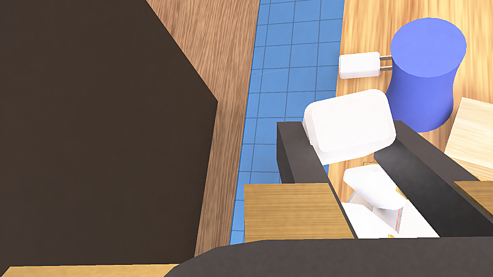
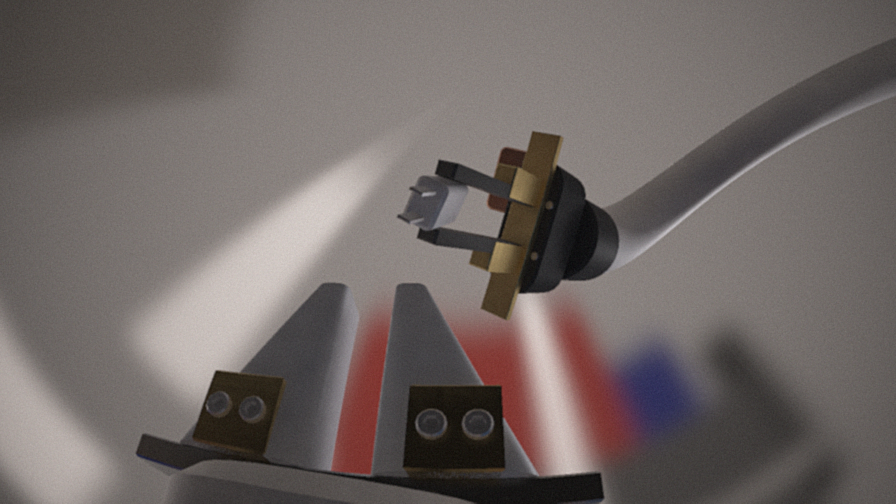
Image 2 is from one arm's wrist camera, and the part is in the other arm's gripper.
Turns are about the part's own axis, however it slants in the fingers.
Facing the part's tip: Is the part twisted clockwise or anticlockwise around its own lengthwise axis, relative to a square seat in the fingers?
Clockwise
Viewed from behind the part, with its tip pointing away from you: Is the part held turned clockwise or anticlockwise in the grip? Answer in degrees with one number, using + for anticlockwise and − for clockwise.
11
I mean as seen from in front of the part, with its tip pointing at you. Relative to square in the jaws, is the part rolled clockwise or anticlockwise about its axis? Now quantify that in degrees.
Clockwise, 11 degrees
